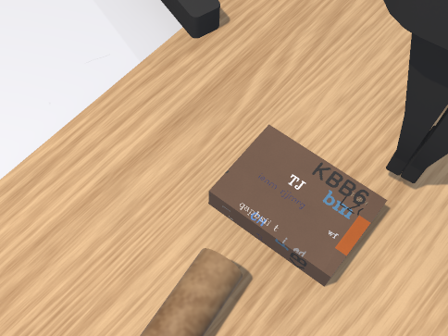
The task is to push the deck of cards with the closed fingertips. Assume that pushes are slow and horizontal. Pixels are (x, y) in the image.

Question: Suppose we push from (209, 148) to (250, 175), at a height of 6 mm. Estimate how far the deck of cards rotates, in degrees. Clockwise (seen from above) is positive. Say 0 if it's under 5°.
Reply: 0
